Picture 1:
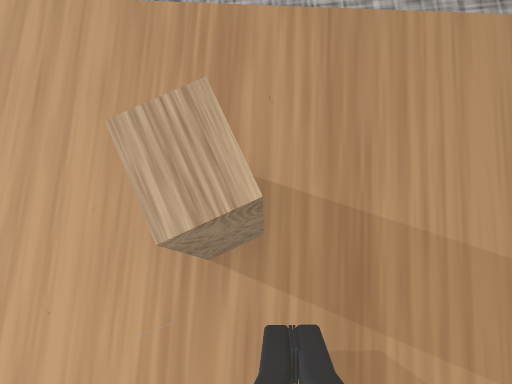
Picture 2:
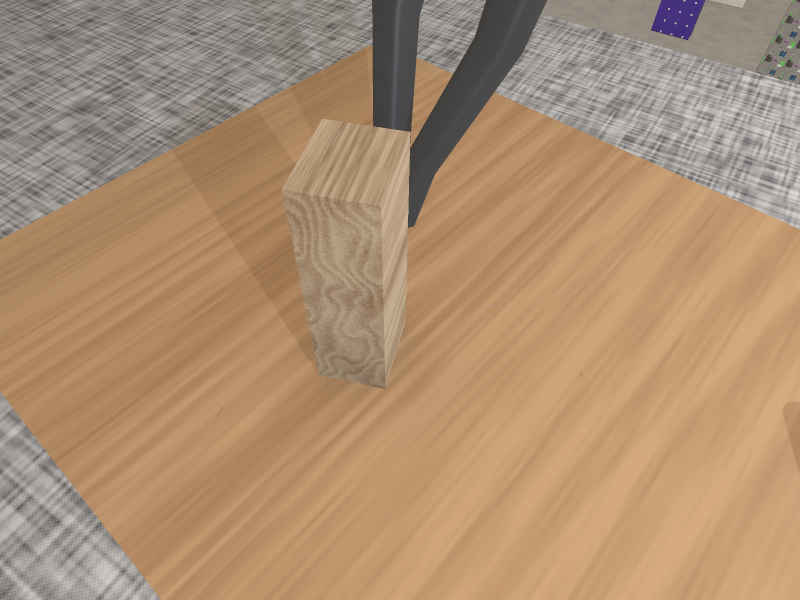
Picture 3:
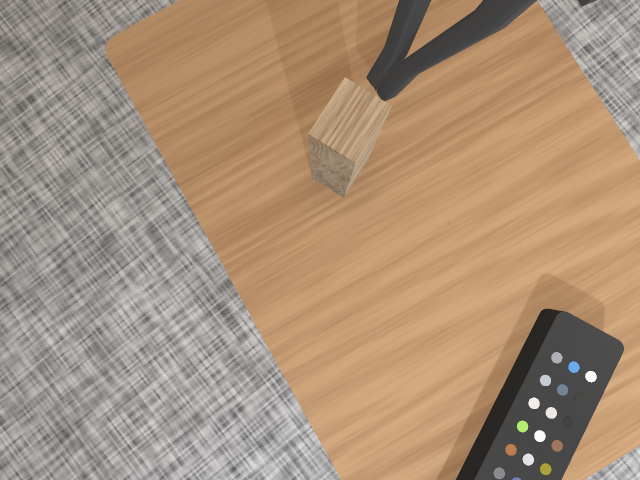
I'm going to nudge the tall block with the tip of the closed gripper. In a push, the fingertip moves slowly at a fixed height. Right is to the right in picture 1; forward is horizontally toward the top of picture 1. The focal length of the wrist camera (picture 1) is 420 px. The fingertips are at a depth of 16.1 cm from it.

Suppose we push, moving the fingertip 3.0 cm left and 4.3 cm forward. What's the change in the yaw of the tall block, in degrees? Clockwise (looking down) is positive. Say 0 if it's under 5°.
24
